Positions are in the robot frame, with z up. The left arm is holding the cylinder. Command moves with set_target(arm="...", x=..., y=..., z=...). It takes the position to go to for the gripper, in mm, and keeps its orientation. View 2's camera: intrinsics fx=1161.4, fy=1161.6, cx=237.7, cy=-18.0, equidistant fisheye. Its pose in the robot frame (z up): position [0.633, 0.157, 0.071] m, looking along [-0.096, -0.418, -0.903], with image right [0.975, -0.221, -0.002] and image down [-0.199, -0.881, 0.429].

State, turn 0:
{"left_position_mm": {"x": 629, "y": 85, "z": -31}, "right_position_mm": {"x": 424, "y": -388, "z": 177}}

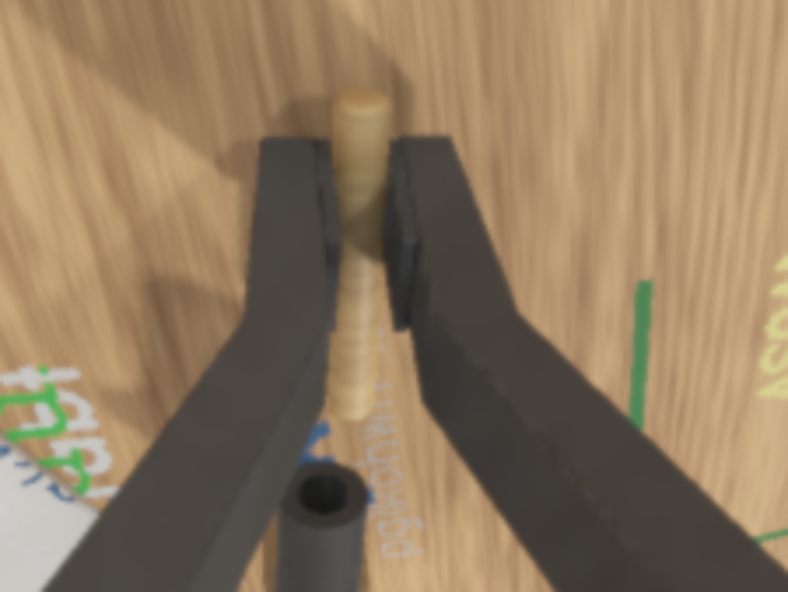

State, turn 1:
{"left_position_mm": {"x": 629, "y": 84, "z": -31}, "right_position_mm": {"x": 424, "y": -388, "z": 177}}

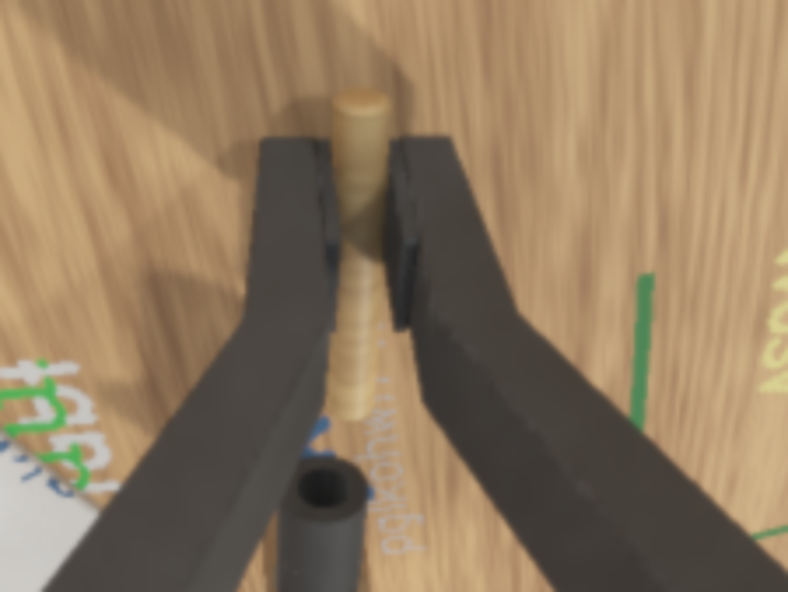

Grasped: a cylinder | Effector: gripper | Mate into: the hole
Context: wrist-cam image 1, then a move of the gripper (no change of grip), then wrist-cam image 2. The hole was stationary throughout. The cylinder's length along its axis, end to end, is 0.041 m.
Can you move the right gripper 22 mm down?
set_target(arm="right", x=424, y=-388, z=155)
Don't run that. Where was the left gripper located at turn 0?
{"x": 629, "y": 85, "z": -31}
